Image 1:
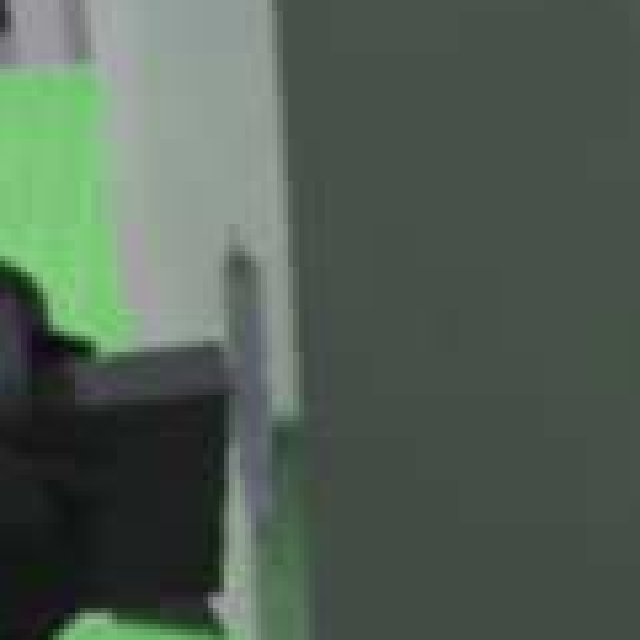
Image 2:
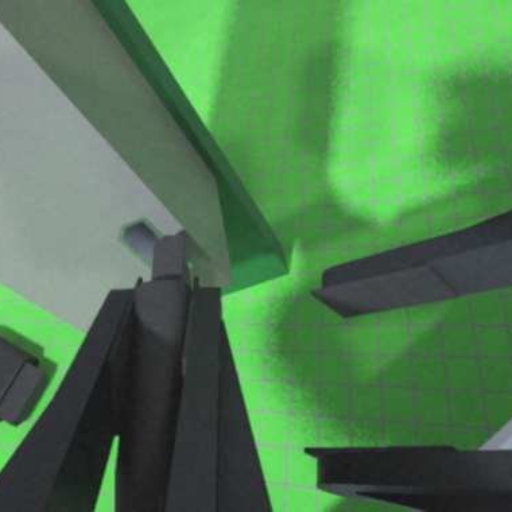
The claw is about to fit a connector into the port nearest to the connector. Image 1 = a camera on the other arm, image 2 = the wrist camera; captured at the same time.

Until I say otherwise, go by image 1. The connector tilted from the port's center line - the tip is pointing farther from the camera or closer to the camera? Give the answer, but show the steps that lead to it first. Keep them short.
If it were straight, the connector would be seen about 76° from end-on
It's seen about 82° from end-on
Its rear end leans 82 - 76 = 6° farther from the camera, so its tip points closer to the camera
Answer: closer

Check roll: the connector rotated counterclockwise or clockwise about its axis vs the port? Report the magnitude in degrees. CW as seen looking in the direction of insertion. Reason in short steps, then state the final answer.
Across its tip, its midline runs from (210, 421) to (229, 499)
Matched to the port, that would run from (210, 434) to (229, 485)
So it's rolled about 21° clockwise
Answer: clockwise, 21°

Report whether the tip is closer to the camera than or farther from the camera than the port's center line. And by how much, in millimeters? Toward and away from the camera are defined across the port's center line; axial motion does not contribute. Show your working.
Image 1: tip at (219, 459), port at (250, 400)
Image 2: tip at (173, 260), port at (153, 250)
Let g be the gap along the axis, d the offset away from image 1's camera, and s the offset downward in image 1
s ≈ 3.6 mm
In image 1 it looks 3.0 mm out along the axis: 0.97 g + 0.26 d = 3.0
In image 2 it looks 4.6 mm across the axis (right is positive): -0.52 d + 0.85 s = 4.6
Solving: g = 3.9 mm, d = -3.0 mm
Answer: closer, 3.0 mm

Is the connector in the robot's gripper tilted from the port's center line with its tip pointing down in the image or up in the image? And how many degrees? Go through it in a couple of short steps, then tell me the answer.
Tip at (219, 459)
10 mm back along its center line: (77, 478)
If it were straight, that would be at (81, 492)
The difference has a component of 14.5 px up in the image
At about 14.53 px/mm, that's 14.5 / 14.53 = 1.0 mm
Its rear end leans asin(1.0 / 10) = 6° that way, so its tip points down in the image
Answer: down, 6°

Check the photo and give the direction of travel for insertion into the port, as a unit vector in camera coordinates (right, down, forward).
[0.95, -0.23, 0.20]

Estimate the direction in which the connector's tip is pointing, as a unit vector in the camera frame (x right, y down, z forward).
[0.99, -0.13, 0.10]

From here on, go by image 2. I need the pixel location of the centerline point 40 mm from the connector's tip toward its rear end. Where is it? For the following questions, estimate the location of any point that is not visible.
(160, 449)

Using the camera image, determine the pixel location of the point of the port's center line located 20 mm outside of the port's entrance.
(157, 327)

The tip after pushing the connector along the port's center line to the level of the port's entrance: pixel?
(172, 246)

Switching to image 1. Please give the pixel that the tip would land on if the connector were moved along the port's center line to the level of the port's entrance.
(272, 447)

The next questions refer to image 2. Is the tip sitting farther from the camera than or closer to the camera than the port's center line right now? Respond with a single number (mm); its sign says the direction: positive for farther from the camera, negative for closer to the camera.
-0.5
